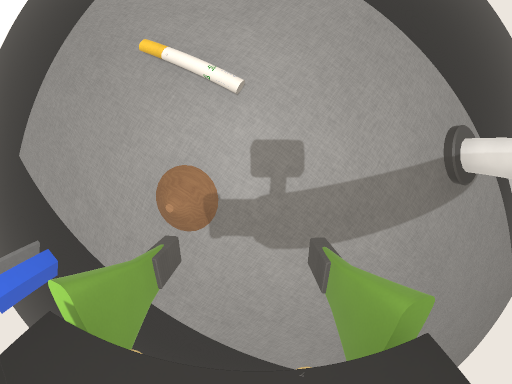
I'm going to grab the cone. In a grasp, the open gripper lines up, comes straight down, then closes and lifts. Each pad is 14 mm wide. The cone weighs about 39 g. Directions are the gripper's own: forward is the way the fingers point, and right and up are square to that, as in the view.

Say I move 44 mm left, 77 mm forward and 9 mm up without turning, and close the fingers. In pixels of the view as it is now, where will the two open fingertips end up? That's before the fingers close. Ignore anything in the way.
[166, 205] and [242, 206]

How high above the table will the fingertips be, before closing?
20 mm

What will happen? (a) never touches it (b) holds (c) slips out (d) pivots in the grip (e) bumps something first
e

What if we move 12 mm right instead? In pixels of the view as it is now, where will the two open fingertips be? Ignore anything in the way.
[199, 250] and [328, 250]

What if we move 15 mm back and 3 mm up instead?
[170, 255] and [315, 257]

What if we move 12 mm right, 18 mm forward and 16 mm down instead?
[207, 259] and [316, 259]

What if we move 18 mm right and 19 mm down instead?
[211, 277] and [332, 275]
